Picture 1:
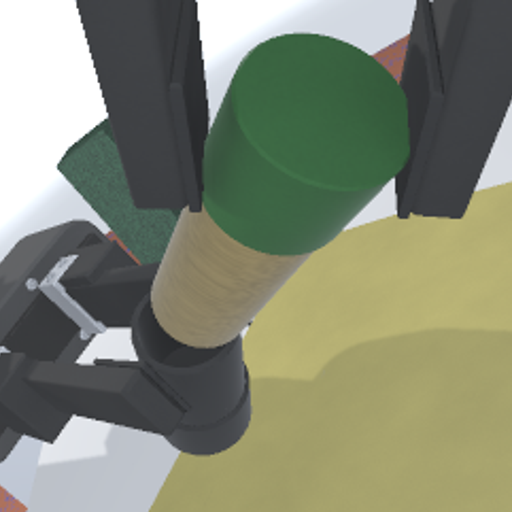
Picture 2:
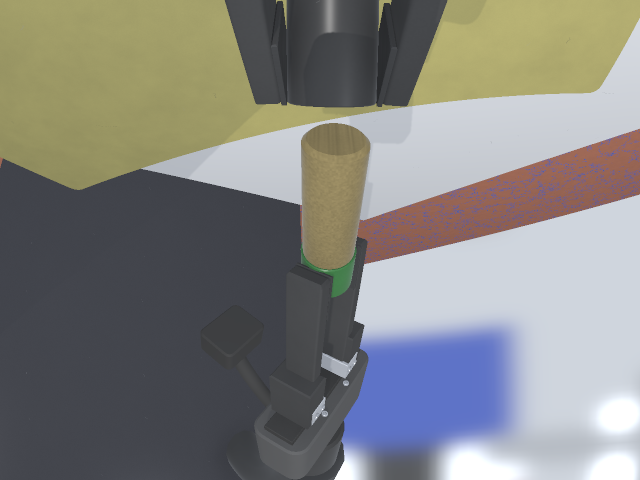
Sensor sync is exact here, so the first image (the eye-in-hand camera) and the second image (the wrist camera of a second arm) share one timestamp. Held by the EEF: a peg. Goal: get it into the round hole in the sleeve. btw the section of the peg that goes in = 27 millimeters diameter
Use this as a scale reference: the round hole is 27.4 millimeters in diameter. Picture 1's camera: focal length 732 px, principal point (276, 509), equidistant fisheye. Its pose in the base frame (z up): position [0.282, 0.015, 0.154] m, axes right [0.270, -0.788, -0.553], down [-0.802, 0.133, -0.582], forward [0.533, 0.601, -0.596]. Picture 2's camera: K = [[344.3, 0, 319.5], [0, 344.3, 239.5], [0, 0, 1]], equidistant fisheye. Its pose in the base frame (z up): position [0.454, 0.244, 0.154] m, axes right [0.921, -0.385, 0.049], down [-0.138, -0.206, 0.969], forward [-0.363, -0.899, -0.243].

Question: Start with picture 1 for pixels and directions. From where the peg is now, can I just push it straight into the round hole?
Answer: No. Swing the peg's tail end 14° left and 15° to the far side, pivoting on its leading end. Move the peg 5.5 mm left and 2.4 mm to the far side. Then push it straight in.
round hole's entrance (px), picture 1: (184, 324)
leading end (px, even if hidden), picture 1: (200, 300)
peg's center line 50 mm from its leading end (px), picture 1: (250, 222)
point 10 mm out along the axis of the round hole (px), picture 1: (180, 306)
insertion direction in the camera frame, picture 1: [-0.01, 0.26, 0.96]
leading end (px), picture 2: (336, 138)
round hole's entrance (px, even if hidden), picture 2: (331, 102)
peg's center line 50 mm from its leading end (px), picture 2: (330, 225)
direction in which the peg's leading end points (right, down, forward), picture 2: [0.03, -0.64, -0.76]
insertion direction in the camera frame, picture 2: [0.00, -0.87, -0.49]
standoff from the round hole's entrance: 14.6 mm
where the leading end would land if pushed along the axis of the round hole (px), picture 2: (336, 100)
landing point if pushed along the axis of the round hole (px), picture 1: (205, 327)

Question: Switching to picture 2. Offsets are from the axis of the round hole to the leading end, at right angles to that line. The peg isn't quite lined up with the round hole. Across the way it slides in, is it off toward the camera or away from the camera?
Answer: away

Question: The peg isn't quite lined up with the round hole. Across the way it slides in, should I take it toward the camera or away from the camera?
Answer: toward
